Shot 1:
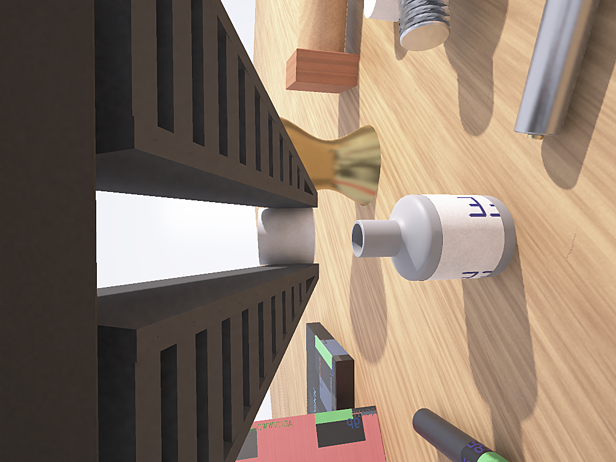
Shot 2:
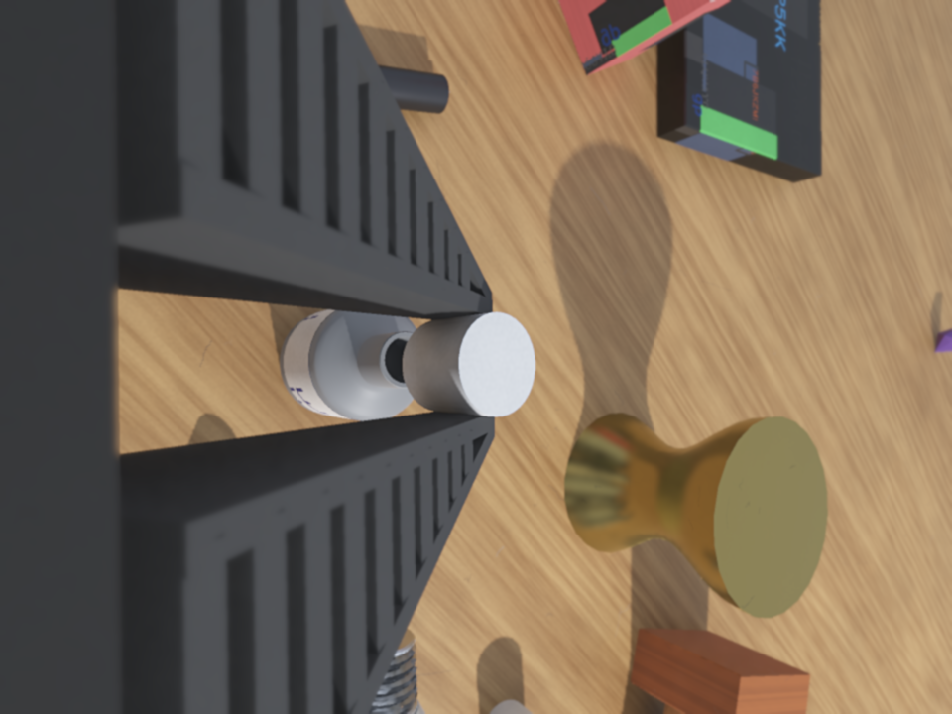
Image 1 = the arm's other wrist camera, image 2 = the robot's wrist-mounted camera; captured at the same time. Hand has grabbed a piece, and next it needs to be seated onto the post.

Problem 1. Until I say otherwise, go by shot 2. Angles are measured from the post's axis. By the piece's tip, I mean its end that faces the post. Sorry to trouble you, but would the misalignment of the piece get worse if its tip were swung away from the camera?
No
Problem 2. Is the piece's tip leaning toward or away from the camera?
It's leaning toward the camera.
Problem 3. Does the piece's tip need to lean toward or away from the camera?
It needs to lean away from the camera.
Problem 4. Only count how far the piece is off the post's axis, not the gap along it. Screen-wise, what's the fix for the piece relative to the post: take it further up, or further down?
Take it further up on the screen.
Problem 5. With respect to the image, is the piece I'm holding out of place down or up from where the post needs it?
down
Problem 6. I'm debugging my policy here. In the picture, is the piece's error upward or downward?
Downward
